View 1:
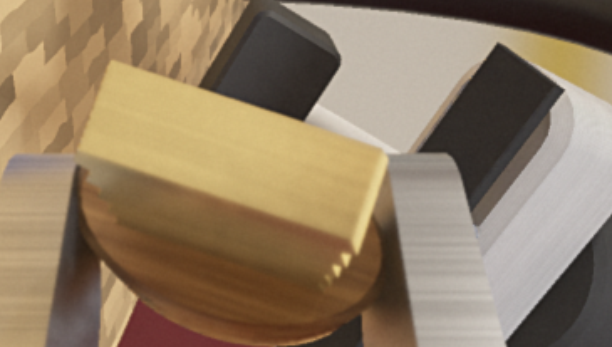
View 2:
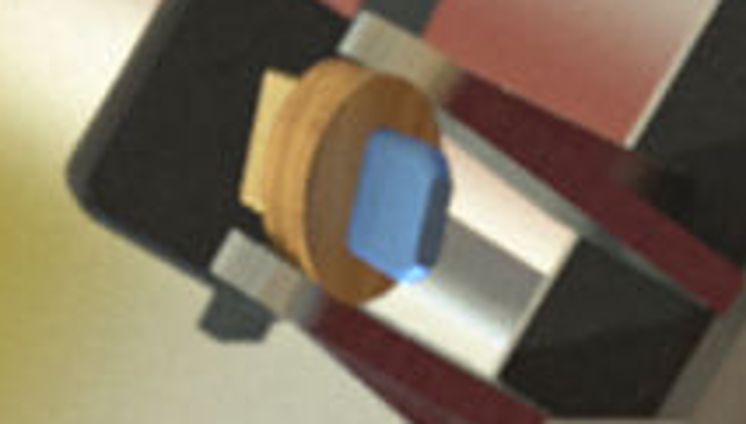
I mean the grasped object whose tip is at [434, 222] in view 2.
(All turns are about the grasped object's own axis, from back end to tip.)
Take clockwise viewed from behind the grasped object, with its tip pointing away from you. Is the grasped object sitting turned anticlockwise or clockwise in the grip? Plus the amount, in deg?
18.6 degrees clockwise
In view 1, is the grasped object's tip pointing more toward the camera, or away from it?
Away
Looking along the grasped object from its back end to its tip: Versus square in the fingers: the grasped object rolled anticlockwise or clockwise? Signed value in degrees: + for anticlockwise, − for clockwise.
-18.6
